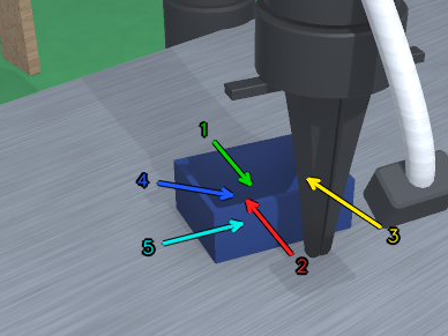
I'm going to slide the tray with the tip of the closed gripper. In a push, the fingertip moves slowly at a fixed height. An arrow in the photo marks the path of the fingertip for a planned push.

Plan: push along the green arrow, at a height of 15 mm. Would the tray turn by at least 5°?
No.
